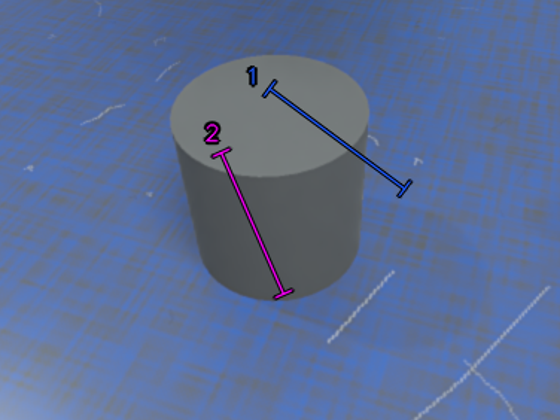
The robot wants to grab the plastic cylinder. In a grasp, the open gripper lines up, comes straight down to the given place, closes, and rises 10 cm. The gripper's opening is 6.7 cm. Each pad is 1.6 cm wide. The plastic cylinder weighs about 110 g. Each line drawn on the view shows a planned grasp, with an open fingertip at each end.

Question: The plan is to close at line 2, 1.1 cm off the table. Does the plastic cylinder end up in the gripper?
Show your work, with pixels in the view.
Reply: Open fingertips: [221, 152] and [283, 293]
Way in: clear.
The fingers overlap it by 4.2 cm from their tips.
Width at the pads: 5.4 cm
Once gripped, the pads press on it head-on.
Weight: about 110 g
Center of mass: [274, 178], 0.9 cm horizontally from the middle of where it's gripped
The pads can hold that.
Answer: Yes
